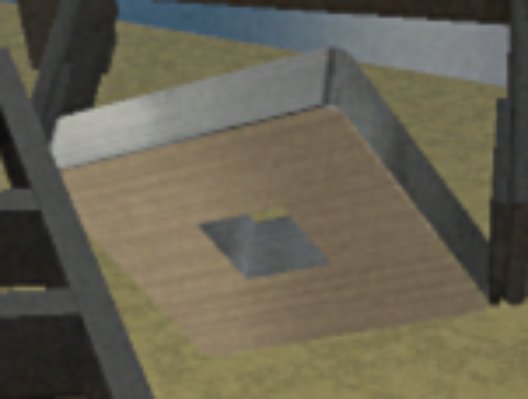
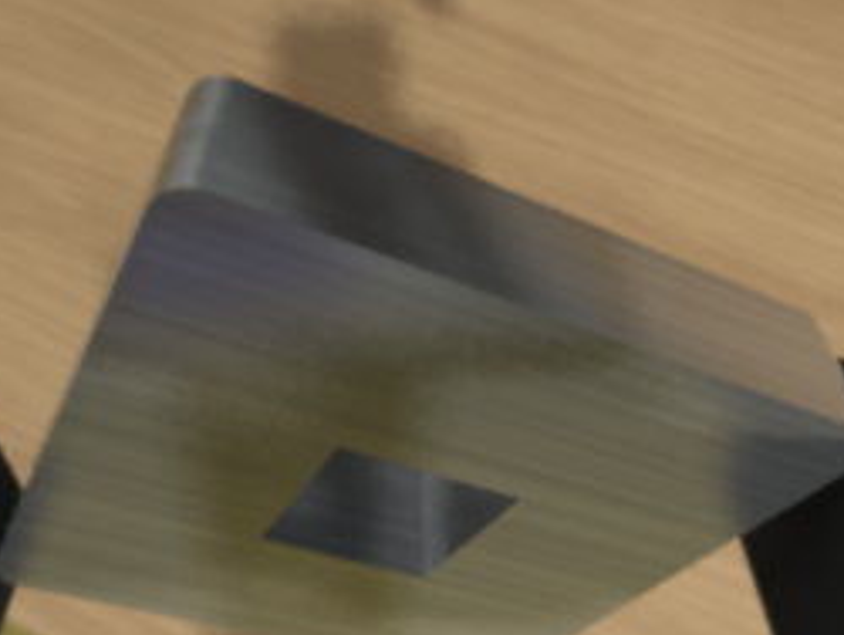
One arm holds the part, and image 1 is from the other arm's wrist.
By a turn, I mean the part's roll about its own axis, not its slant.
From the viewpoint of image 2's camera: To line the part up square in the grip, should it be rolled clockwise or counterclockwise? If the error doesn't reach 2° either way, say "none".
Counterclockwise
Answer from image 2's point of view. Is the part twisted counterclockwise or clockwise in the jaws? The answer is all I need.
Clockwise
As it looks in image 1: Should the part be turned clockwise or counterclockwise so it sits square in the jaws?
Clockwise
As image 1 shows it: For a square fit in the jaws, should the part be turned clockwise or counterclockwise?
Clockwise
